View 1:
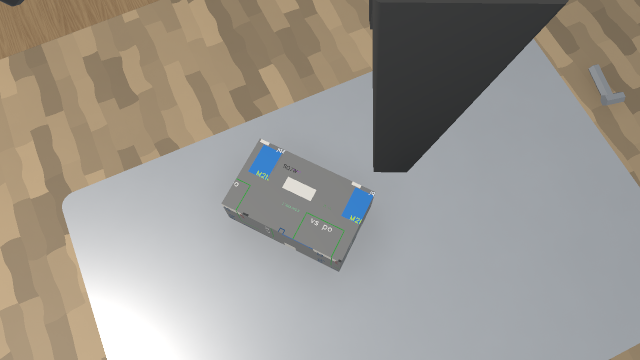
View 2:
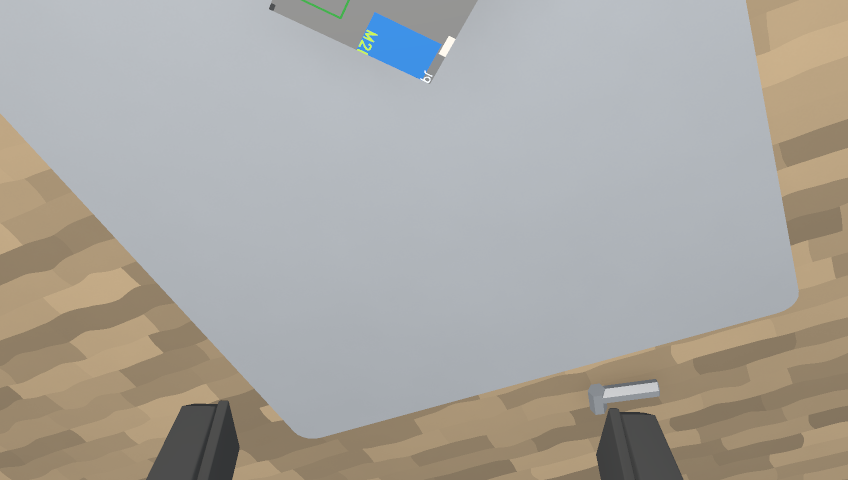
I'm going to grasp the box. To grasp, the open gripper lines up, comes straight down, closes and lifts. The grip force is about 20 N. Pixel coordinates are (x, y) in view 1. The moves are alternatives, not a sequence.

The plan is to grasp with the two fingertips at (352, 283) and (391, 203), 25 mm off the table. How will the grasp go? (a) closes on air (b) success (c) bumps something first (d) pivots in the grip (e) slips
a

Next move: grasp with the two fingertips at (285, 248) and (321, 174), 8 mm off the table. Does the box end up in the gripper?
Yes.

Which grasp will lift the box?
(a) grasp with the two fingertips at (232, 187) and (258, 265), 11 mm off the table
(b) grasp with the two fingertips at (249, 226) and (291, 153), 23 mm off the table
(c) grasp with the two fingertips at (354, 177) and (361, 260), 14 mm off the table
(b)

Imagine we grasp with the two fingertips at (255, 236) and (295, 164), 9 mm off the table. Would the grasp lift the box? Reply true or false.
true

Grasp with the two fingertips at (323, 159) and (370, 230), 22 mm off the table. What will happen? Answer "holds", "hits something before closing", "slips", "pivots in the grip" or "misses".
slips

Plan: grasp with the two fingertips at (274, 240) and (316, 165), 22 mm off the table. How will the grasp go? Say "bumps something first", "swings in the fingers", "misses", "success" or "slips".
success

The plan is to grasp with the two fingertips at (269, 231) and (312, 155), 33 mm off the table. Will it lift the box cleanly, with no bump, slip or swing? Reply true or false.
true

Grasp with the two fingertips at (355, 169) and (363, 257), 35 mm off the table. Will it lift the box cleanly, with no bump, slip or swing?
No.

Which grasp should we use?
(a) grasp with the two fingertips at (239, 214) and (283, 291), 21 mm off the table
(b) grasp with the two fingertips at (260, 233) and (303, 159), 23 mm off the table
(b)
